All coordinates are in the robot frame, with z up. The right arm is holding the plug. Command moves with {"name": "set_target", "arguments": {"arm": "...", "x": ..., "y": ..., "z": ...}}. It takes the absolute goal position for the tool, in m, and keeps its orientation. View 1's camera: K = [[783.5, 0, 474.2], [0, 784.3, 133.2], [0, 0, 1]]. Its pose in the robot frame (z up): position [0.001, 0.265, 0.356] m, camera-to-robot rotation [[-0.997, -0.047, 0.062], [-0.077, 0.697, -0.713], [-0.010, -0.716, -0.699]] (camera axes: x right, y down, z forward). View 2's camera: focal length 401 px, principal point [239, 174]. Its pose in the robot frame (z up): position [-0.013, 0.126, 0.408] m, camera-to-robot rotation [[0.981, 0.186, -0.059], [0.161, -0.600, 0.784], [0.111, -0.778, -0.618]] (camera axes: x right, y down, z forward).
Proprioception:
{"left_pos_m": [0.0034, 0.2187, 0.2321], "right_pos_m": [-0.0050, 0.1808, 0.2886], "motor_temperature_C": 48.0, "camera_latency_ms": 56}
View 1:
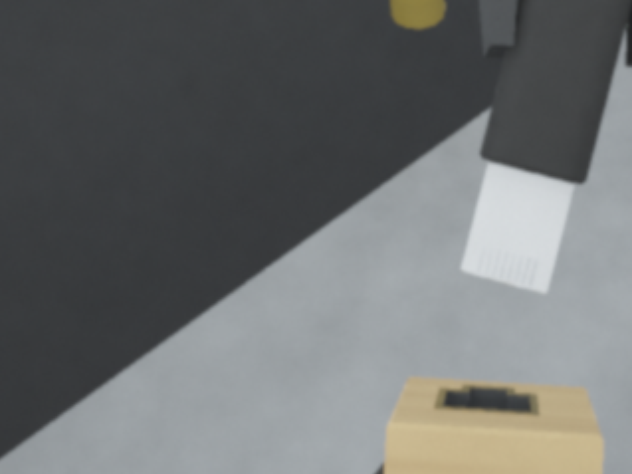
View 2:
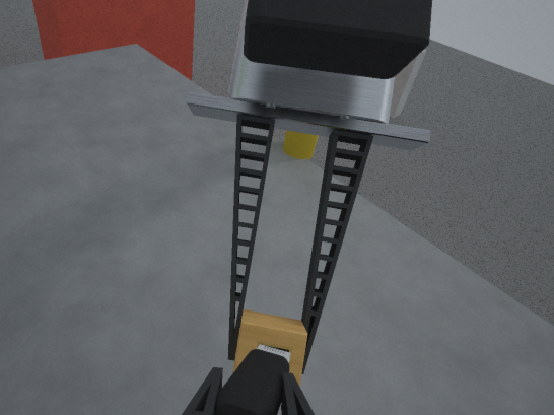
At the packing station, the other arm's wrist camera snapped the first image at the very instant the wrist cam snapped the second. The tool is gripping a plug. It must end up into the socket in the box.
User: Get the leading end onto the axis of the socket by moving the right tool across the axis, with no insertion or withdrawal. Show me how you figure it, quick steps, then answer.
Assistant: Now at [-0.0050, 0.1808, 0.2886]
Move by [0.0016, -0.0035, -0.0035]
x: -0.0050 + 0.0016 = -0.0034
y: 0.1808 - 0.0035 = 0.1773
z: 0.2886 - 0.0035 = 0.2851
=> {"name": "set_target", "arguments": {"arm": "right", "x": -0.0034, "y": 0.1773, "z": 0.2851}}
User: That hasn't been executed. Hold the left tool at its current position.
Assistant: {"name": "set_target", "arguments": {"arm": "left", "x": 0.0034, "y": 0.2187, "z": 0.2321}}
